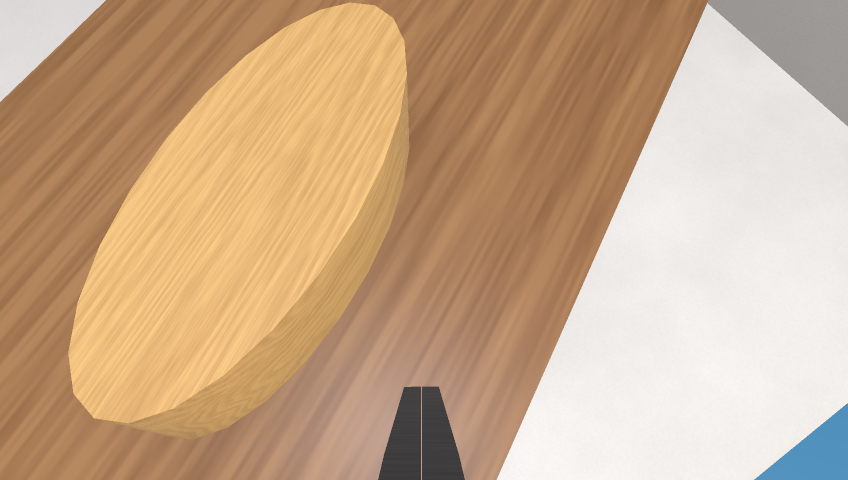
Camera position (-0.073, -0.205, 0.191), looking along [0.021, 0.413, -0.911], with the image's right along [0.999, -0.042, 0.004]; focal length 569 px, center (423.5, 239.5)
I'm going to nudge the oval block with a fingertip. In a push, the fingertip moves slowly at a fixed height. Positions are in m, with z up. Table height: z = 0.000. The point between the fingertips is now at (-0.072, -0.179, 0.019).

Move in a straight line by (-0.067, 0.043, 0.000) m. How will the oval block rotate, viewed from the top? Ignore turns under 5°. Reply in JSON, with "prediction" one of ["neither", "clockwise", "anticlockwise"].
{"prediction": "clockwise"}
